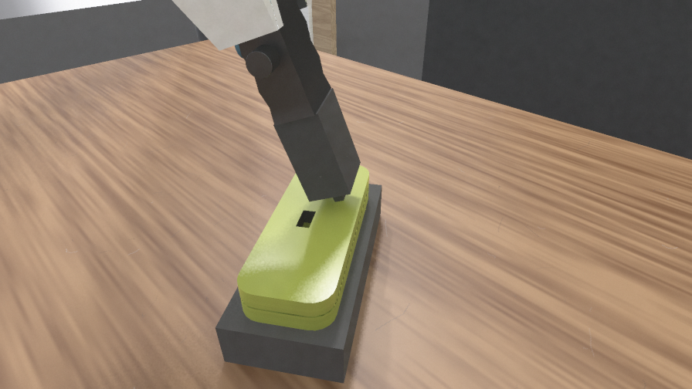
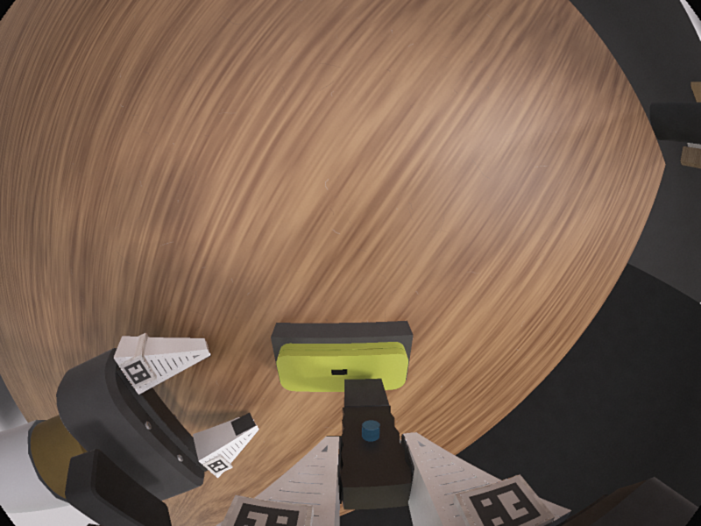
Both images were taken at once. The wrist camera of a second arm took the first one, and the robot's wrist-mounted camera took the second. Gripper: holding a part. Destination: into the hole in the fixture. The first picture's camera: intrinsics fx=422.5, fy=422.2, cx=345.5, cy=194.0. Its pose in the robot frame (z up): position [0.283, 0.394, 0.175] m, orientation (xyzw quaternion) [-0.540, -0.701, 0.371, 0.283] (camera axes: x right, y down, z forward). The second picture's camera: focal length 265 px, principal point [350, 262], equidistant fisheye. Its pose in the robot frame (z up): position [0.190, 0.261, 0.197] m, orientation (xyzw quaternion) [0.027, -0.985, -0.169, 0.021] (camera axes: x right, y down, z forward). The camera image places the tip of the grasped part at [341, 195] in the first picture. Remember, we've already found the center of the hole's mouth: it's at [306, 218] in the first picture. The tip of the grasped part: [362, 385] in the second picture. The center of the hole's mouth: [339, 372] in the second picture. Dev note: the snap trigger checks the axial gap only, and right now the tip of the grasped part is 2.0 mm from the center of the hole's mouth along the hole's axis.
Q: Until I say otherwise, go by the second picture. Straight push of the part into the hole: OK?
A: Not yet. Tilt the part's tail end 19 degrees away from the camera, pivoting on its tip. Shift the part 1.2 cm left and 0.9 cm towards the camera. Then push it straight in.
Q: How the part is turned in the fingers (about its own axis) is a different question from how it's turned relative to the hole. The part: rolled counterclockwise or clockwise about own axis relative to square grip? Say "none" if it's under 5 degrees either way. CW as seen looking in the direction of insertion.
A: none
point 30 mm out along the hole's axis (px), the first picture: [299, 129]
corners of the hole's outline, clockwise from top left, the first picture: [303, 210], [316, 211], [308, 228], [295, 226]
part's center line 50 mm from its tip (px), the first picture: [278, 43]
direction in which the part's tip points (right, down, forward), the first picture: [0.33, 0.80, 0.49]
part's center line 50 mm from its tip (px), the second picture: [370, 445]
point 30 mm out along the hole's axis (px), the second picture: [339, 418]
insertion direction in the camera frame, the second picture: [-0.03, -0.33, 0.94]
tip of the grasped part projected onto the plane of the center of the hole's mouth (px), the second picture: [362, 383]
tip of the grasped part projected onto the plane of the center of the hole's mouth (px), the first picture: [341, 200]
